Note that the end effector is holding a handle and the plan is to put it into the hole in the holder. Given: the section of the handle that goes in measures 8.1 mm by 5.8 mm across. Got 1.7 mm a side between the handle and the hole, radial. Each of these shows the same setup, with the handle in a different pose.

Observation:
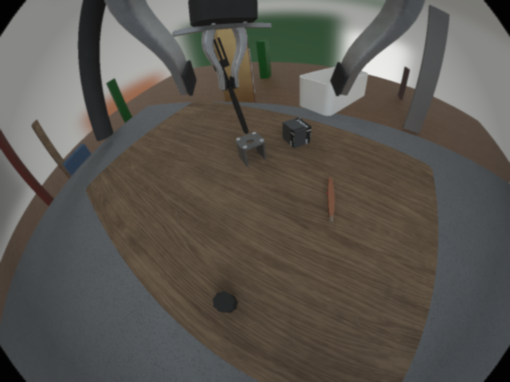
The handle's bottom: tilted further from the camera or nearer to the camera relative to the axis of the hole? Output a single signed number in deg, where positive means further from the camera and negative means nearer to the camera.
4
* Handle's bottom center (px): (246, 133)
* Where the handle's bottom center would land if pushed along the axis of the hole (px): (247, 138)
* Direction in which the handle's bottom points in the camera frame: [0.24, 0.55, 0.80]

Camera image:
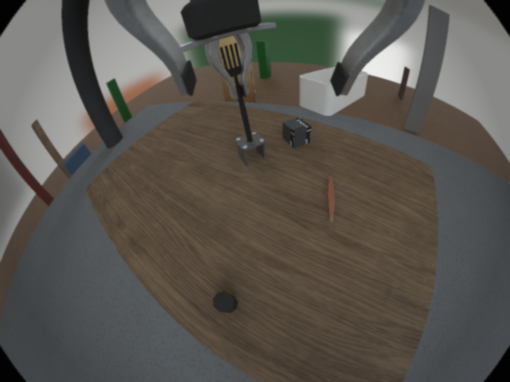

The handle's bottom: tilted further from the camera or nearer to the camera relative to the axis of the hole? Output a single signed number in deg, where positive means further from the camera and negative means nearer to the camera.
6
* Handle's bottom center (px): (250, 141)
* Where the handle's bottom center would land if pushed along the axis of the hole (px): (250, 141)
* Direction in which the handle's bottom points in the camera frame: [0.15, 0.54, 0.83]

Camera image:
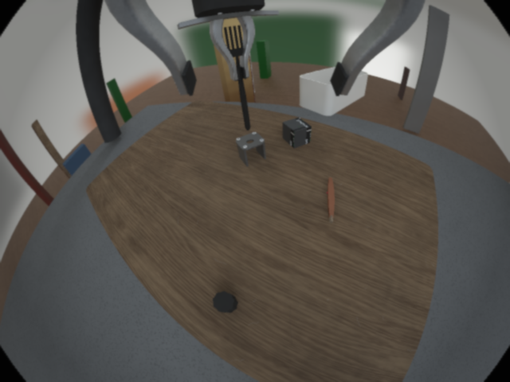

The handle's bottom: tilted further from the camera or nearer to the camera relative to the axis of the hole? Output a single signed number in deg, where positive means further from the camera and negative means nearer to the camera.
0
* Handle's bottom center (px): (248, 129)
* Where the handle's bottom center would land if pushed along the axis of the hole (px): (249, 141)
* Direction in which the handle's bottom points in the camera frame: [0.11, 0.63, 0.77]

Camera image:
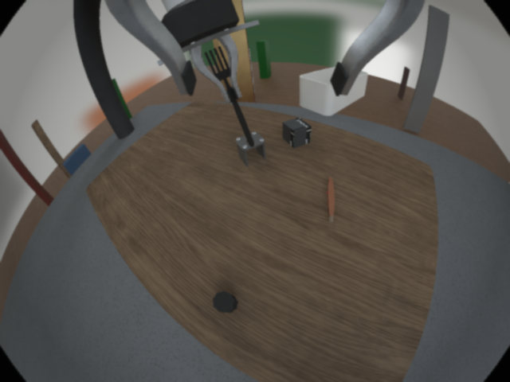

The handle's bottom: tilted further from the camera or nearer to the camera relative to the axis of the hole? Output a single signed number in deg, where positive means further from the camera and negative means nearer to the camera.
0
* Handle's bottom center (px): (252, 145)
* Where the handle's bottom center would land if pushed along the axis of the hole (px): (252, 146)
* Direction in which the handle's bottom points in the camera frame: [0.29, 0.59, 0.76]

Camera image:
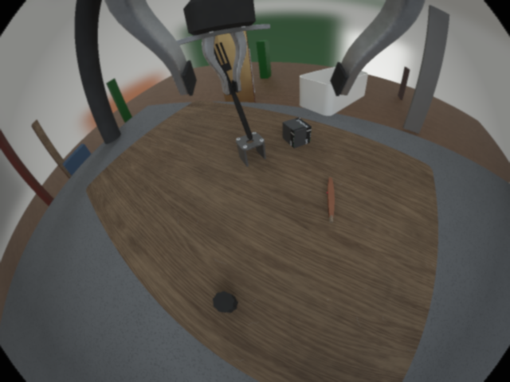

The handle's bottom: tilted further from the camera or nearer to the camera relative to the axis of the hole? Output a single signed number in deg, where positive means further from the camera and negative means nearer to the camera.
-4
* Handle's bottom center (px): (250, 139)
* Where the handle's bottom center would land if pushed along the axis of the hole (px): (251, 141)
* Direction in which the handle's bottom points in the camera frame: [0.29, 0.65, 0.70]

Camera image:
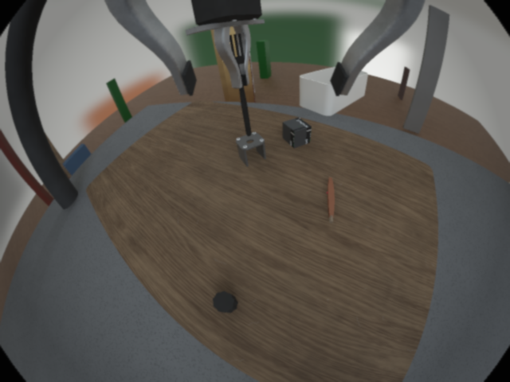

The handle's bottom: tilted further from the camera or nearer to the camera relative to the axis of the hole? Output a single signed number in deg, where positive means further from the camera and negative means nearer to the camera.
0
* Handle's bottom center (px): (249, 135)
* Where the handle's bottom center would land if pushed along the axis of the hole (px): (250, 141)
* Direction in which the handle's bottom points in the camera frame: [0.11, 0.63, 0.77]

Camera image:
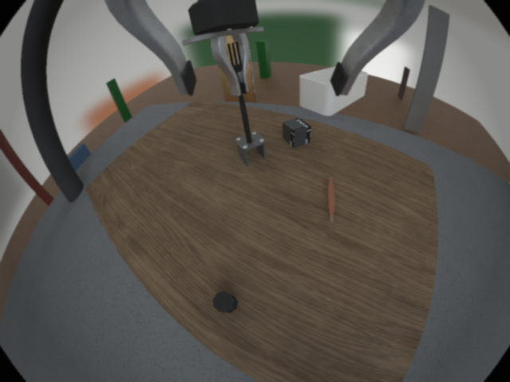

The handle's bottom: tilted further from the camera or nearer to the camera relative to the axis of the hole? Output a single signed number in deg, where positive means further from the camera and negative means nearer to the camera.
-3
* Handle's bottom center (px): (249, 143)
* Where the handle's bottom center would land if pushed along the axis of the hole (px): (249, 143)
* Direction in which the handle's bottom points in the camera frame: [0.14, 0.67, 0.73]

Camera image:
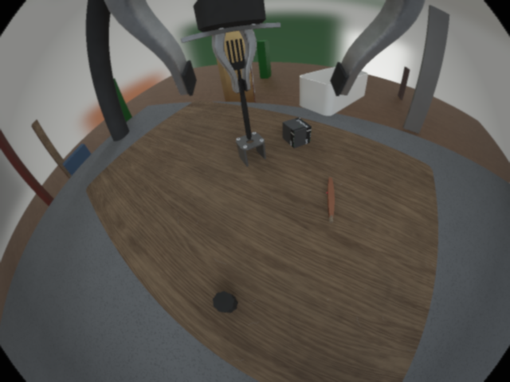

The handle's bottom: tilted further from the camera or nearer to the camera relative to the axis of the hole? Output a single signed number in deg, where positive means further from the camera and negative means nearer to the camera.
0
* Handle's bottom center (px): (249, 138)
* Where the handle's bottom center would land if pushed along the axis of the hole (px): (249, 141)
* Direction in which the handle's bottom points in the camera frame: [0.11, 0.63, 0.77]
